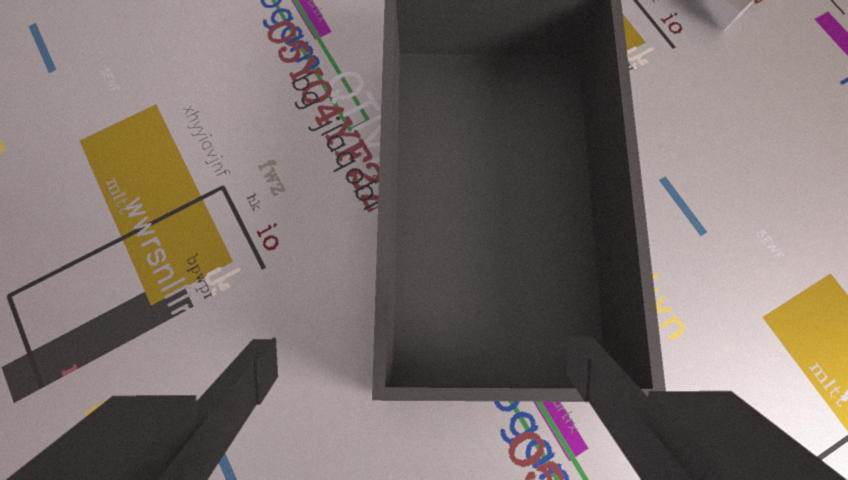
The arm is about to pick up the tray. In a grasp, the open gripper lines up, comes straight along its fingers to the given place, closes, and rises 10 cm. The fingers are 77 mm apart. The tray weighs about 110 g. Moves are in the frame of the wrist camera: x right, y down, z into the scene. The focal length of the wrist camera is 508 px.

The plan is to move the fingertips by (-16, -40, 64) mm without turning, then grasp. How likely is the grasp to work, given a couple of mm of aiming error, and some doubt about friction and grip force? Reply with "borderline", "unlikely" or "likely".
likely
